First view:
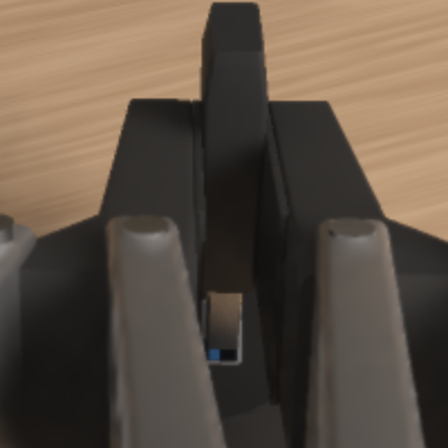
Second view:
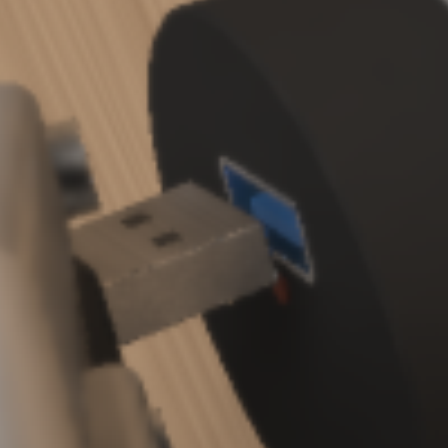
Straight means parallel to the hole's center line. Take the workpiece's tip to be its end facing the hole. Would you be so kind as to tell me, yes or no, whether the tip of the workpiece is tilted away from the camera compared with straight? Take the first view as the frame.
Yes
